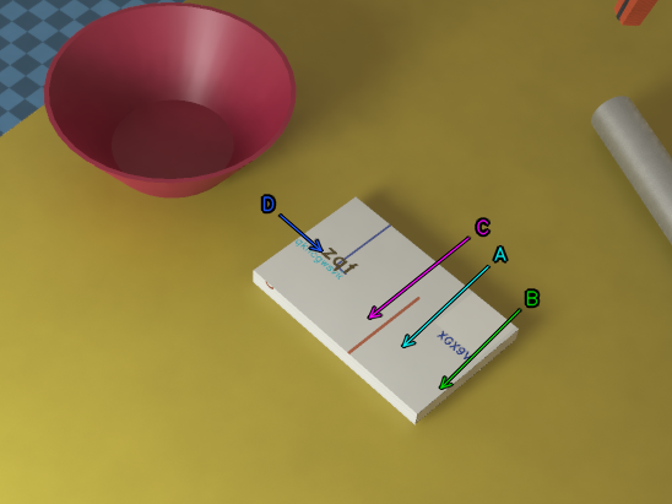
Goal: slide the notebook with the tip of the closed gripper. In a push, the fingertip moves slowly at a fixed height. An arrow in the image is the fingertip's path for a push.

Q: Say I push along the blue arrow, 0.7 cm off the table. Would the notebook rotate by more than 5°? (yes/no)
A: no
